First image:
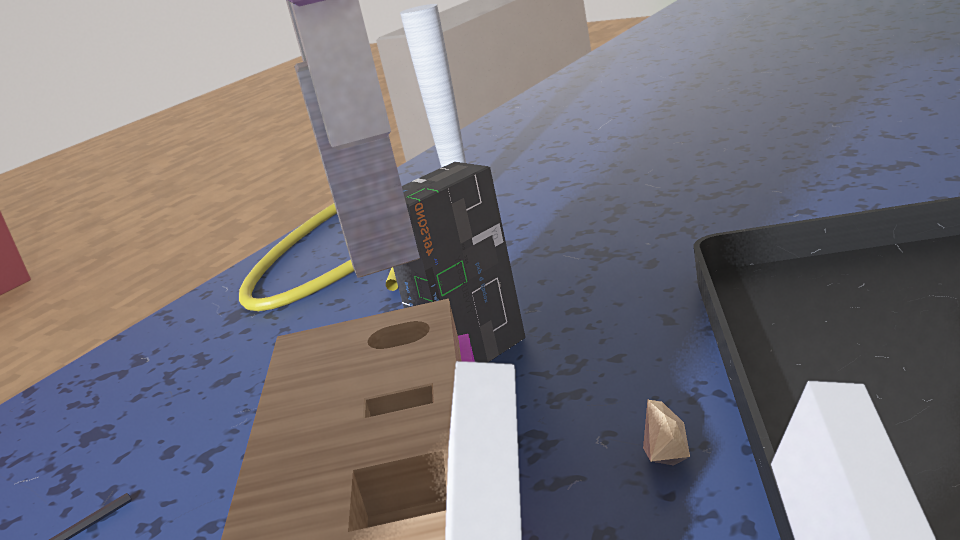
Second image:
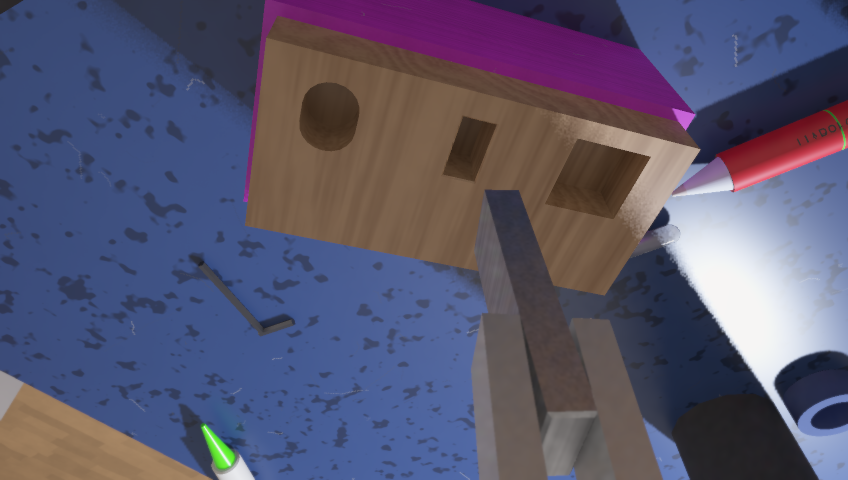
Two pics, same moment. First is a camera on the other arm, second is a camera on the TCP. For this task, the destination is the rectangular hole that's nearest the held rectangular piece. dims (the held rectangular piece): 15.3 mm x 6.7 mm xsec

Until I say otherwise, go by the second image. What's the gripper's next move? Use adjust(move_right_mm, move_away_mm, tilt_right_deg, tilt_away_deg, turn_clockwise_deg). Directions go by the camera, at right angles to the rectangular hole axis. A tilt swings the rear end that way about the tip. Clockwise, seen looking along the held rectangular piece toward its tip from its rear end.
adjust(-2.8, 5.4, -3, -1, 11)
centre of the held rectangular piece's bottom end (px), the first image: [386, 264]
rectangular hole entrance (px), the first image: [398, 400]
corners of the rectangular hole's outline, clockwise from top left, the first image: [365, 398], [431, 384], [432, 402], [364, 417]
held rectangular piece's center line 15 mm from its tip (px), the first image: [370, 207]
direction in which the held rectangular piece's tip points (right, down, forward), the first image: [0.19, 0.88, 0.44]
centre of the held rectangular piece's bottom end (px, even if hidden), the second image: [495, 219]
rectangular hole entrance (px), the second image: [469, 151]
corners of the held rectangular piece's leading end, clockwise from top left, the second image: [486, 190], [514, 190], [503, 247], [476, 246]
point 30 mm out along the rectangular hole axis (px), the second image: [481, 221]
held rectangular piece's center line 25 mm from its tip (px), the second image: [521, 311]
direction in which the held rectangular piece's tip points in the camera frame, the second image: [-0.08, -0.64, 0.77]
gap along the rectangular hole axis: 37.1 mm
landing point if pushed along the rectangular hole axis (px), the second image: [476, 130]
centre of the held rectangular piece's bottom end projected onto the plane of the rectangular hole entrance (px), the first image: [421, 395]
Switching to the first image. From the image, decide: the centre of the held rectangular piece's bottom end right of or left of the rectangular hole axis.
right
